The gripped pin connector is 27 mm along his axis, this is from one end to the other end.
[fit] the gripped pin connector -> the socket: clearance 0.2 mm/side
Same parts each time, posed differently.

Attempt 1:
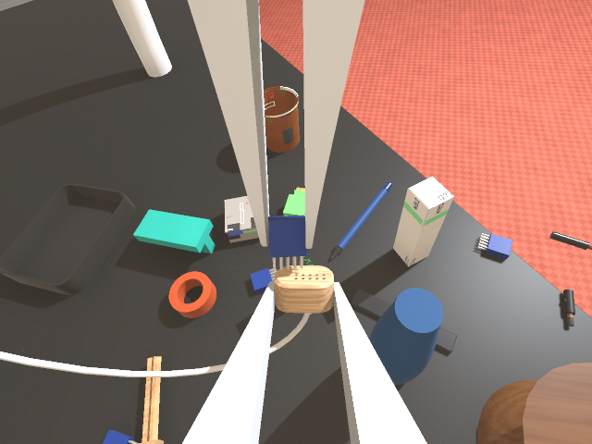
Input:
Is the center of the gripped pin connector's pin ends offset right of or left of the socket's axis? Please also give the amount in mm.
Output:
left, 11 mm

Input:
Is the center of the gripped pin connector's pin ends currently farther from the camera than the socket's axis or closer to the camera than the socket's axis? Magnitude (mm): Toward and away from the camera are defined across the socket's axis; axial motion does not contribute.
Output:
farther, 4 mm

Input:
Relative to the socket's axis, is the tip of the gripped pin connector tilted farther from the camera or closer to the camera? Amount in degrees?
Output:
closer, 7 degrees

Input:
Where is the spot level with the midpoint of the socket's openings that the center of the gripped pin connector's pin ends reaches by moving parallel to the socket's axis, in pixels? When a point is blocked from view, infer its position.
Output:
(288, 272)

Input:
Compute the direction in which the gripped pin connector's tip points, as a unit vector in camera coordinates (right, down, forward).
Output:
[0.00, 0.96, 0.27]

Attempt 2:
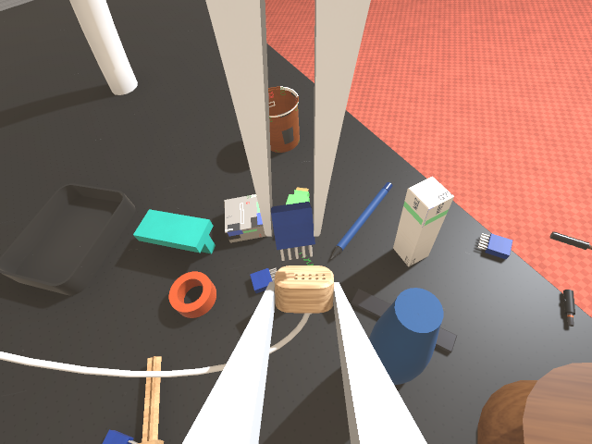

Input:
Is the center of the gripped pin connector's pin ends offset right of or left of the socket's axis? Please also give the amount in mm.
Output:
left, 6 mm

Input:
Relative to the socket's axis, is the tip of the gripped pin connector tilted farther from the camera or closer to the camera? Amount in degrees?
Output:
farther, 4 degrees

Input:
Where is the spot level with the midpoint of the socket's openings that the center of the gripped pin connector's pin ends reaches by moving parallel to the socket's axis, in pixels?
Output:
(297, 276)

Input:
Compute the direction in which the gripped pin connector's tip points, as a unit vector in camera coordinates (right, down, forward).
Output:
[0.11, 0.89, 0.44]

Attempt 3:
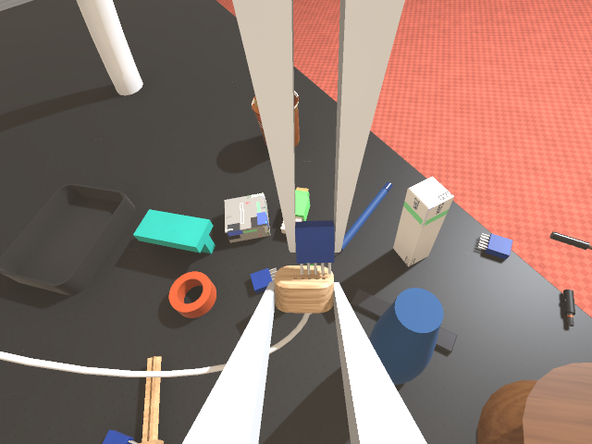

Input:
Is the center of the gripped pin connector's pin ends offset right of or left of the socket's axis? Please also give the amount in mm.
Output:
right, 3 mm

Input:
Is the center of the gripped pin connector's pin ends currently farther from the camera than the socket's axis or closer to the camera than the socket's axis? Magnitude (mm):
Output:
farther, 1 mm

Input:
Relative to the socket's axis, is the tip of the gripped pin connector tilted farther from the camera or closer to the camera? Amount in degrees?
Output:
farther, 1 degree

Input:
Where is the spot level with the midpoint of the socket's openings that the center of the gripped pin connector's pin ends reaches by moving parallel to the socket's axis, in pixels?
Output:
(315, 275)

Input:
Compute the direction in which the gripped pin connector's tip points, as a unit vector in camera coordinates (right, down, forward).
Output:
[0.04, 0.92, 0.39]

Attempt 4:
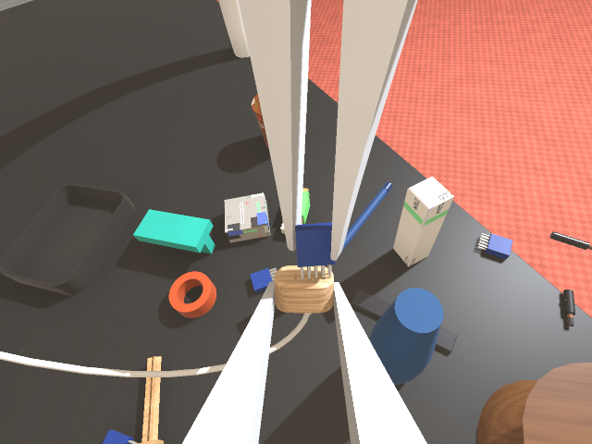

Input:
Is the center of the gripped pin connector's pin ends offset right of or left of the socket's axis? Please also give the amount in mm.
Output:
right, 3 mm

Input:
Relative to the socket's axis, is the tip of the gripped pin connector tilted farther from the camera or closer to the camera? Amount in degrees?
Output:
closer, 3 degrees

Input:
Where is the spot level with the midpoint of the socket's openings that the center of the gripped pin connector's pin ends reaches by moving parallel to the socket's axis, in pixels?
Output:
(316, 276)

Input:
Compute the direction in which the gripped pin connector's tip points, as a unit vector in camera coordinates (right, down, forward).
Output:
[0.05, 0.94, 0.32]

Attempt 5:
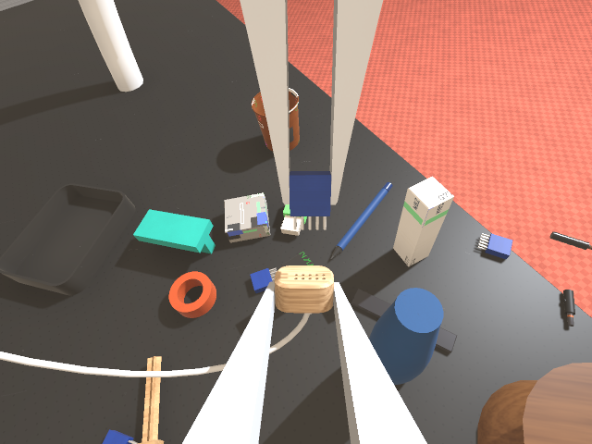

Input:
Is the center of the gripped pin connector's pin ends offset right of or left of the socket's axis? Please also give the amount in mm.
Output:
0 mm

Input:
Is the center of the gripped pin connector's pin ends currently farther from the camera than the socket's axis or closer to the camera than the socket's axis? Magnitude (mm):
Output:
0 mm

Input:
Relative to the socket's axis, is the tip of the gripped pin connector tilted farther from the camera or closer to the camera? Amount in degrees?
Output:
0 degrees

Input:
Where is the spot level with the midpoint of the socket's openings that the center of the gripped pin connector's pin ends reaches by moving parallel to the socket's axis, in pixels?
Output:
(309, 276)

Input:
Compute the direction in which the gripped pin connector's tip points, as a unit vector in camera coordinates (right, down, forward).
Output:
[0.01, 0.93, 0.38]
